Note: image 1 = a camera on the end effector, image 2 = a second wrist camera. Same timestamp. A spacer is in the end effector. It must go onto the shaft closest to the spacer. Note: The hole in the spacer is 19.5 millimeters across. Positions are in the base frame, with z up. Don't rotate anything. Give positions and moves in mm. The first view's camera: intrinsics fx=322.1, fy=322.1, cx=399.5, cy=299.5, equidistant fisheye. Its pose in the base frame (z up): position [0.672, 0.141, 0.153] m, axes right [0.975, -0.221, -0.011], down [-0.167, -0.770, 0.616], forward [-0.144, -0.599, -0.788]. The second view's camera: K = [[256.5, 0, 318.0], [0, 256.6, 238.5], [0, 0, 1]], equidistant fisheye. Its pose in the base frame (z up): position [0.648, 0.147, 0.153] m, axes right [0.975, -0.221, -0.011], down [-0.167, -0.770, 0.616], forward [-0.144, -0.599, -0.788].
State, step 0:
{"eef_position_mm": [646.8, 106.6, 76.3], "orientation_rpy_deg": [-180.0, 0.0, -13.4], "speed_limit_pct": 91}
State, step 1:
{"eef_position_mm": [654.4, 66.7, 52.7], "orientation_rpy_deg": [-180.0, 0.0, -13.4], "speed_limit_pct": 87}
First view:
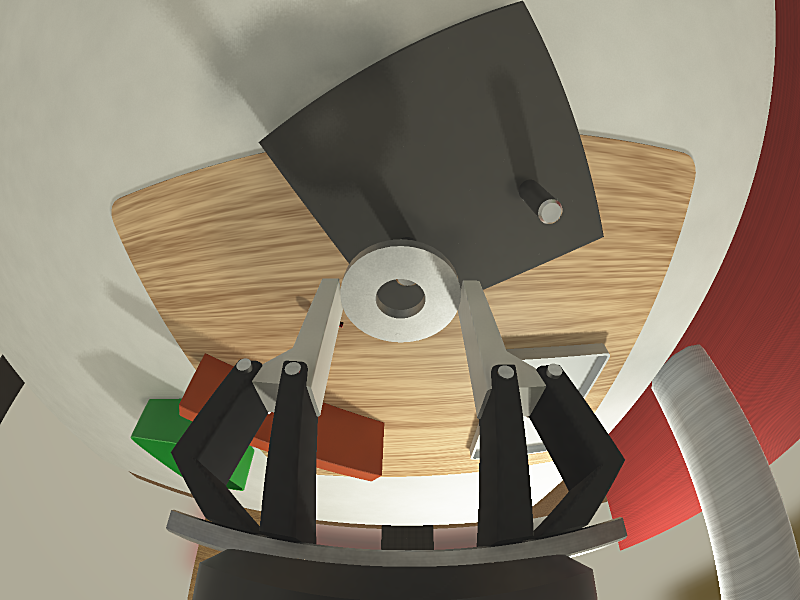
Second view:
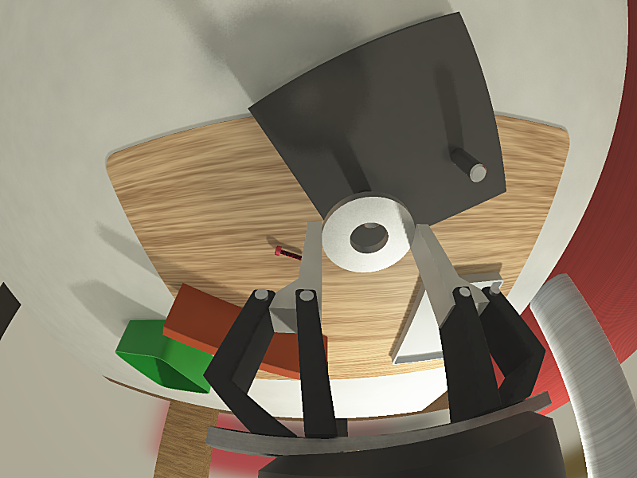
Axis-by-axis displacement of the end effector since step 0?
[7.6, -39.9, -23.6]
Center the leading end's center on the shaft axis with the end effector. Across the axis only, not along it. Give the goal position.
[657.8, 68.6, 52.7]
